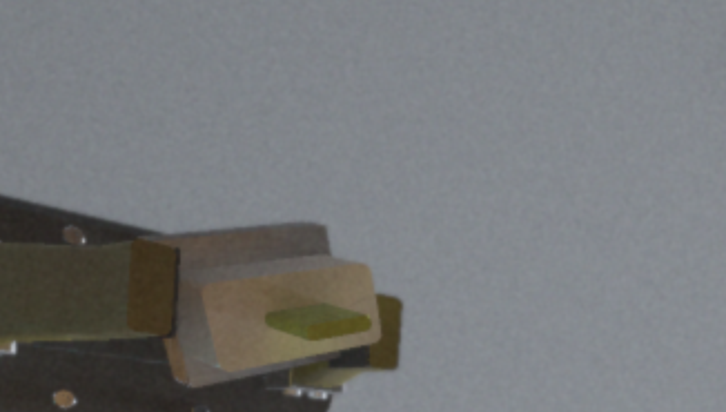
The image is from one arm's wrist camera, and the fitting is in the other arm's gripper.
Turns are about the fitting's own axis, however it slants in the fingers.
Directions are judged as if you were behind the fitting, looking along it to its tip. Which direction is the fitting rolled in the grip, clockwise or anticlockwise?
clockwise
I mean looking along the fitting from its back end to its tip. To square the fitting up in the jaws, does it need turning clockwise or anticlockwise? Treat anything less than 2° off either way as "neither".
anticlockwise
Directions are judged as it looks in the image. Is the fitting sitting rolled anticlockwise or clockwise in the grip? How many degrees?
20° anticlockwise
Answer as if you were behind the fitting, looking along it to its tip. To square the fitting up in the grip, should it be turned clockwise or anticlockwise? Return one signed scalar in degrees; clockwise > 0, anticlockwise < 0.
-20
